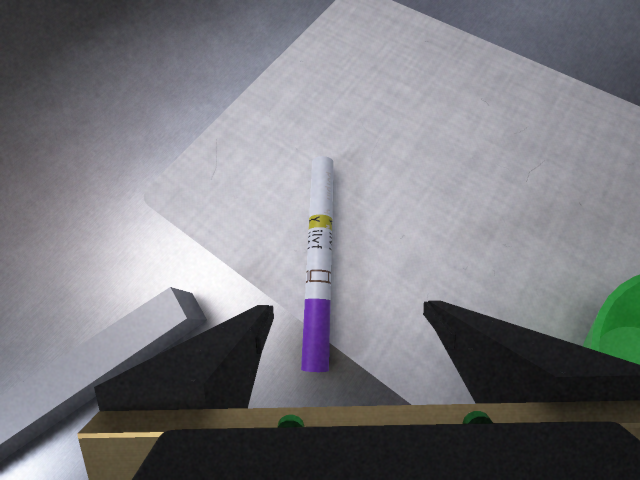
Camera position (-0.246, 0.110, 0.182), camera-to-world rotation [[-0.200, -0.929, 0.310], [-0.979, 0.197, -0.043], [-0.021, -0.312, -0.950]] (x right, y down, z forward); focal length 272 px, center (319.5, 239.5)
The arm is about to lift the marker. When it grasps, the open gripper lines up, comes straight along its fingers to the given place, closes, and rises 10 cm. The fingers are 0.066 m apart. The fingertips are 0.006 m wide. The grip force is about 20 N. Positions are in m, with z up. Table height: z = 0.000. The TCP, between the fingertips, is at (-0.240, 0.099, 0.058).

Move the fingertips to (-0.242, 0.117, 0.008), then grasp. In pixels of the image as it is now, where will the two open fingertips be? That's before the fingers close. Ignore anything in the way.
(260, 325) and (368, 322)

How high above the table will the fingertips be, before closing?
0.008 m

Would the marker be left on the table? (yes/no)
no

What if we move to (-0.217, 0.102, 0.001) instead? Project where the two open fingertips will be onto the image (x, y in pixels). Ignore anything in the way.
(279, 282) and (378, 280)

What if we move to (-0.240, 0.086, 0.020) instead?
(308, 310) and (423, 308)

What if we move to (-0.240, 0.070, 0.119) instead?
(348, 269) and (634, 261)
